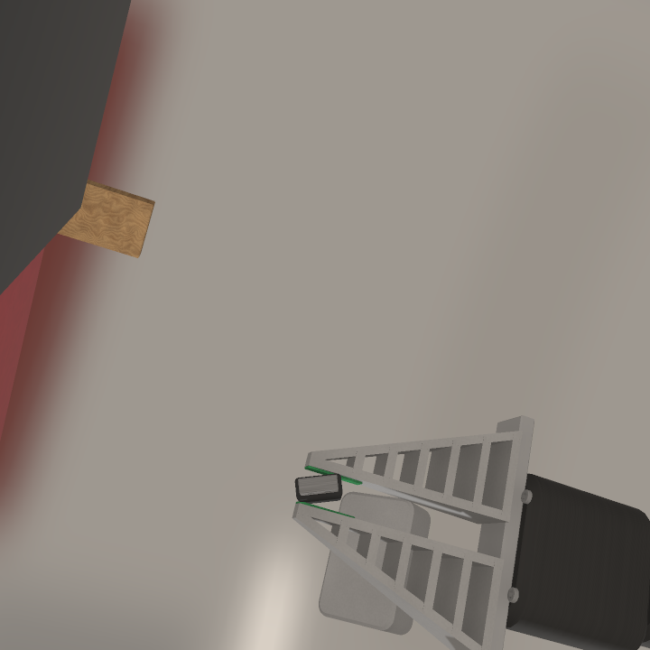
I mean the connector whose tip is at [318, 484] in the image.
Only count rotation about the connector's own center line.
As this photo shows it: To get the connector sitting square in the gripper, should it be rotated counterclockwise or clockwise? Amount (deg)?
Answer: clockwise, 20°
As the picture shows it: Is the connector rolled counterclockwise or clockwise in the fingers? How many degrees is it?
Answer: counterclockwise, 20°
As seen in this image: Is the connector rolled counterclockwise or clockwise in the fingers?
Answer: counterclockwise
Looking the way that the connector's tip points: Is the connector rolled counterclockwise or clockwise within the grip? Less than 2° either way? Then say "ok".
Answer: clockwise
